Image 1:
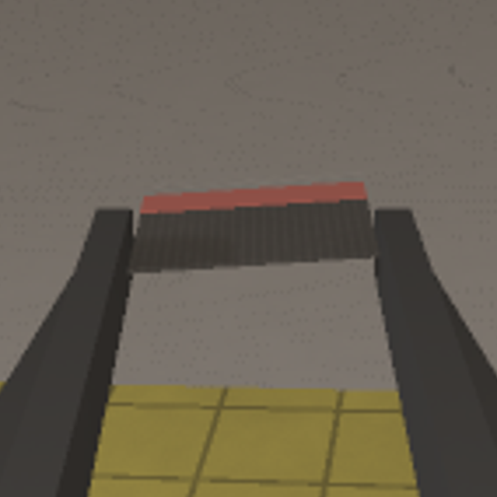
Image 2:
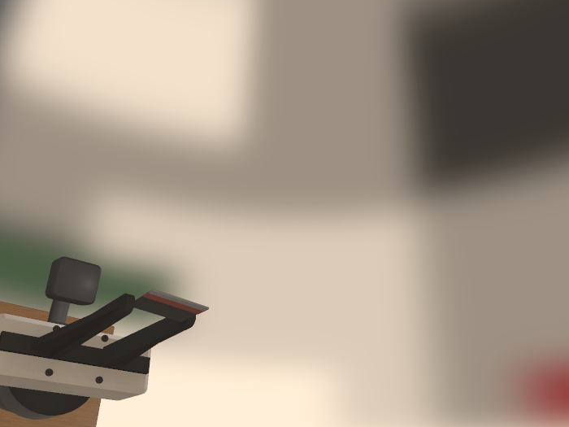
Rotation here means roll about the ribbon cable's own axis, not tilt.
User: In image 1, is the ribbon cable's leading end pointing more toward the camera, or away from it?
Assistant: away
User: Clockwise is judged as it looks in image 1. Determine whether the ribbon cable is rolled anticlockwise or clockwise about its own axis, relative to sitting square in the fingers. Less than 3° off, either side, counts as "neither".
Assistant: anticlockwise
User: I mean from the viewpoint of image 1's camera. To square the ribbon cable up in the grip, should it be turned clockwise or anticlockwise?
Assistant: clockwise
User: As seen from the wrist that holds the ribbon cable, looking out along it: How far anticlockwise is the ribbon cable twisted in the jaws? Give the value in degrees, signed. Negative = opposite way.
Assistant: 4.1
